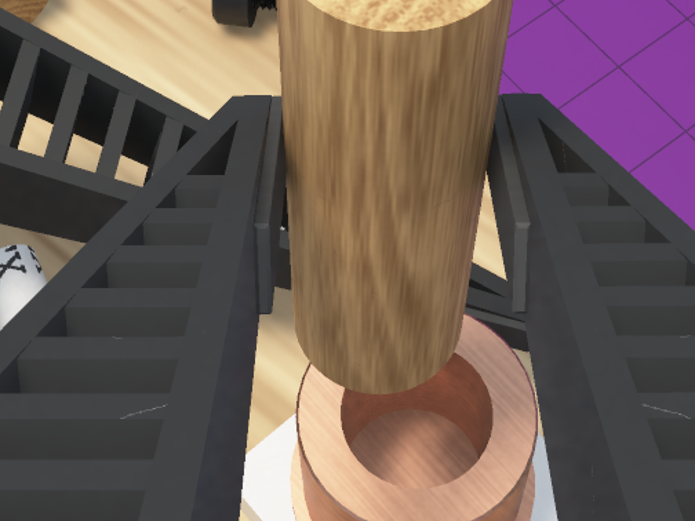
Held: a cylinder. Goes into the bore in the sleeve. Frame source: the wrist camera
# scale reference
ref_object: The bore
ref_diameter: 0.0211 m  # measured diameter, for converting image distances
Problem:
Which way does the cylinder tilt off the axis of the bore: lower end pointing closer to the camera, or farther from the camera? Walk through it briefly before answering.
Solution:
Lower end at (377, 314)
50 mm back along its center line: (389, 91)
If it were straight, that would be at (379, 103)
The difference has a component of 12.2 px farther from the camera
At about 8.79 px/mm, that's 12.2 / 8.79 = 1.4 mm
Its top leans asin(1.4 / 50) = 2° that way, so its lower end points closer to the camera
Final answer: Closer
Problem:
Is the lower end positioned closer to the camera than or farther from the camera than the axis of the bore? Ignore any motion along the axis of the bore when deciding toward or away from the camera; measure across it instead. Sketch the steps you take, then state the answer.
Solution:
Lower end at (377, 314), bore at (416, 413)
Gap along the axis ≈ 28.3 mm
Pushed straight in, it lands at (377, 397)
Its miss has a component of 13.5 px farther from the camera
Scale that way ≈ 6.92 px/mm
Offset = 13.5 / 6.92 = 2.0 mm
Final answer: Farther
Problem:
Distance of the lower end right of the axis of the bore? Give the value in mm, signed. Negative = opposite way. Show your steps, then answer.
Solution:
Lower end at (377, 314), bore at (416, 413)
Gap along the axis ≈ 28.3 mm
Pushed straight in, it lands at (377, 397)
Its miss has a component of 40.2 px left
Scale that way ≈ 7.22 px/mm
Offset = 40.2 / 7.22 = 5.6 mm
Final answer: -5.6
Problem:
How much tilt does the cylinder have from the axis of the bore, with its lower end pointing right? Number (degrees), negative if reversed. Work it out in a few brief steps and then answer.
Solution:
Lower end at (377, 314)
50 mm back along its center line: (389, 91)
If it were straight, that would be at (379, 103)
The difference has a component of 9.0 px right
At about 10.35 px/mm, that's 9.0 / 10.35 = 0.9 mm
Its top leans asin(0.9 / 50) = 1° that way, so its lower end points left
Final answer: -1
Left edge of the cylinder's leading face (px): (293, 309)
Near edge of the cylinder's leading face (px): (373, 394)
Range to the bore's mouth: 21.8 cm
